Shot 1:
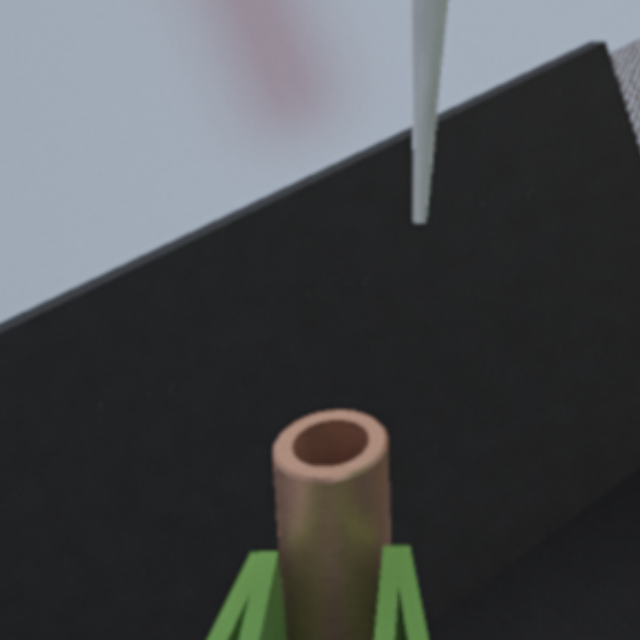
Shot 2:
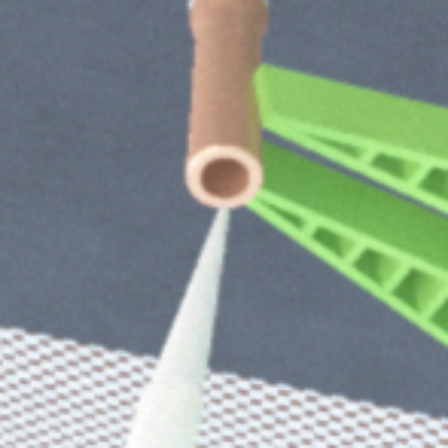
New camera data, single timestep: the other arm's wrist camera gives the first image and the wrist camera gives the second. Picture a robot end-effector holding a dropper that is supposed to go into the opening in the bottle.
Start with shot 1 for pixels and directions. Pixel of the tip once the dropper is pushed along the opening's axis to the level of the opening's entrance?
(423, 409)

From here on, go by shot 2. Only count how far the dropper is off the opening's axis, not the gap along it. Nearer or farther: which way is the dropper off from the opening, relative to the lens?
Nearer

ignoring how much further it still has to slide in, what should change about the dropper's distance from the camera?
make it farther

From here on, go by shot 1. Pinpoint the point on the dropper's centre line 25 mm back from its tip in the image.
(429, 13)

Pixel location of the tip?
(420, 221)

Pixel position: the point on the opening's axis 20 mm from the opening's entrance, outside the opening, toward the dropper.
(323, 293)

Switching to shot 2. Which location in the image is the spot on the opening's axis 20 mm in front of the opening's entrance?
(222, 248)

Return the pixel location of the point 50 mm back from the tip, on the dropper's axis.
(173, 403)

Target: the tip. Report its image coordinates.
(225, 209)

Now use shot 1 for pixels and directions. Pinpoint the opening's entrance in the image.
(330, 442)

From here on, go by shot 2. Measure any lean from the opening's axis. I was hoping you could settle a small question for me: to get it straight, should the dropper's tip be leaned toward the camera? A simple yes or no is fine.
Yes

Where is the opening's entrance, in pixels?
(224, 178)

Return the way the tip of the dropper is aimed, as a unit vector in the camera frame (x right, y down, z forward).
[0.06, -0.36, 0.93]

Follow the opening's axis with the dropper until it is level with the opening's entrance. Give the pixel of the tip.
(227, 119)

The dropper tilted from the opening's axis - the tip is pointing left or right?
Right

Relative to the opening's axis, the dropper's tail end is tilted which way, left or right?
Left

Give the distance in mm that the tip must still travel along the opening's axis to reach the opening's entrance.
25.9 mm

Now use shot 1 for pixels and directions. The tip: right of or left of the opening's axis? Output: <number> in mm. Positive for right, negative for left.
11.4

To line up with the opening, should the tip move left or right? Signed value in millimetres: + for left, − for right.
11.4
